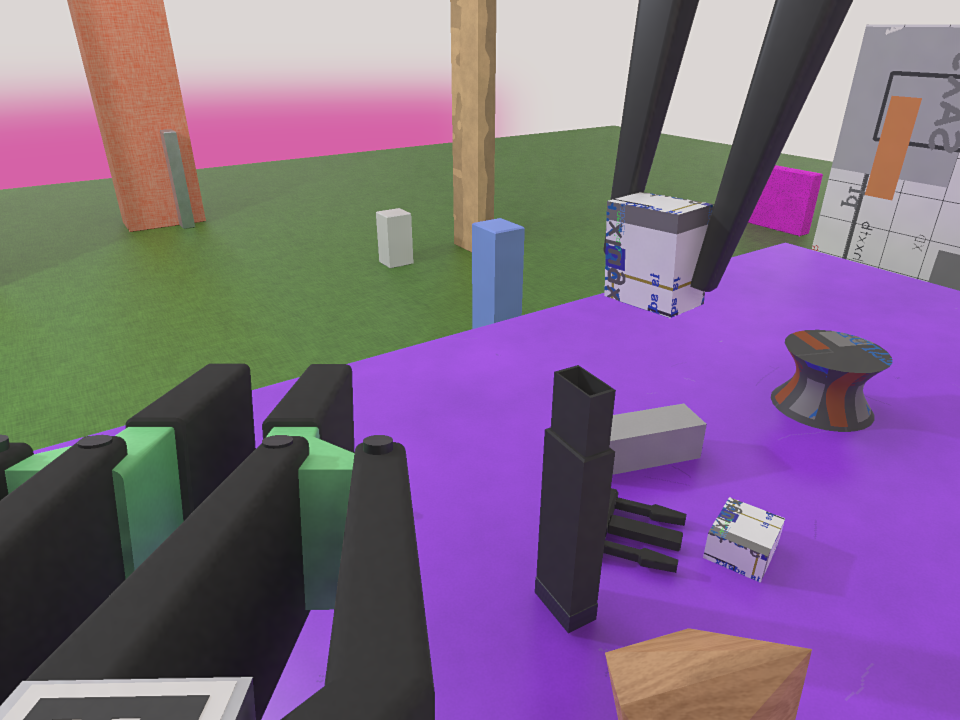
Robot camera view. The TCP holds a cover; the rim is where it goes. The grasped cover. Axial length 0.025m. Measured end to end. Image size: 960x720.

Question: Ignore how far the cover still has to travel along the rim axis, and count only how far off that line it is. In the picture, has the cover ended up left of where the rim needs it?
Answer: No
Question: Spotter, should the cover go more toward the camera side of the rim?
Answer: No
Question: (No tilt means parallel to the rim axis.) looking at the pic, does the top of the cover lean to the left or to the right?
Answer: left
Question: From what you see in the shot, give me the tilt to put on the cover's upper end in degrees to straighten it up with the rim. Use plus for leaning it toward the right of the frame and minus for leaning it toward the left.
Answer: 4°
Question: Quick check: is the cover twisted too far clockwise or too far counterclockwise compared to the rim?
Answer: counterclockwise
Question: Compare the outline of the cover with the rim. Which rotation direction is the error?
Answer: Counterclockwise
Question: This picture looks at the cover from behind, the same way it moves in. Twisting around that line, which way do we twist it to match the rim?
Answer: Clockwise.
